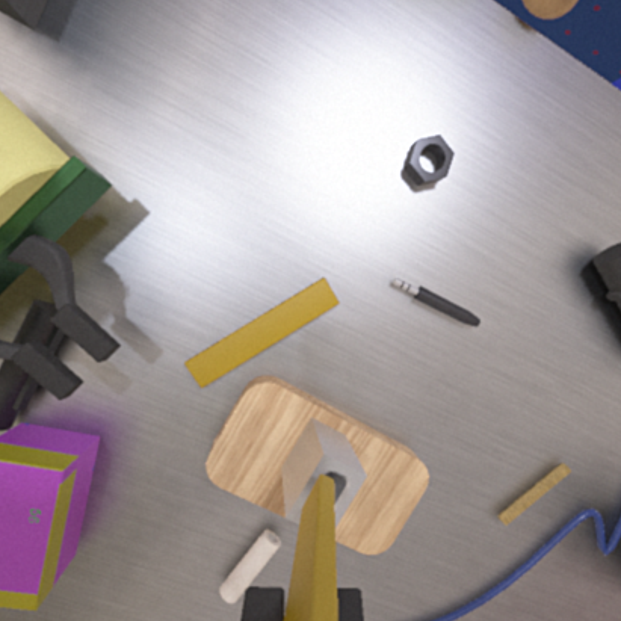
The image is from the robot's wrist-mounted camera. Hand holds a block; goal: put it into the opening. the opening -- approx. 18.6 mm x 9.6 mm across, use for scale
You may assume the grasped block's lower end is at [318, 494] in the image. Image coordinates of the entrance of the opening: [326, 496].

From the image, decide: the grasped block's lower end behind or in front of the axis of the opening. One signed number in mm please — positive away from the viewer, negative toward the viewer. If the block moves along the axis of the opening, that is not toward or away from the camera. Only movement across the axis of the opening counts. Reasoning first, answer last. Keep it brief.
Tip at [318, 494], opening at [326, 496]
Gap along the axis ≈ 7.7 mm
Pushed straight in, it lands at [315, 484]
Its miss has a component of 15.4 px toward the viewer
Scale that way ≈ 2.48 px/mm
Offset = 15.4 / 2.48 = 6.2 mm
=> -6.2
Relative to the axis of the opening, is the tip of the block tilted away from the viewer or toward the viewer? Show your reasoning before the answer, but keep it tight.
If it were straight, the block would be seen about 30° from end-on
It's seen about 22° from end-on
Its rear end leans 30 - 22 = 8° toward the viewer, so its tip points away from the viewer
=> away
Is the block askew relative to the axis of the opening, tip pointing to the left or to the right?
right
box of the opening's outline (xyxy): [303, 470, 350, 523]
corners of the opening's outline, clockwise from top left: [328, 470], [350, 481], [325, 523], [303, 512]
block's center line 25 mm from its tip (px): [315, 529]
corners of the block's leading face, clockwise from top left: [321, 474], [333, 480], [315, 515], [302, 508]
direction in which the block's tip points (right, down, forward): [0.01, -0.02, 1.00]
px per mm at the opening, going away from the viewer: 2.5
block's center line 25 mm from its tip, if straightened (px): [329, 538]
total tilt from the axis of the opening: 11°
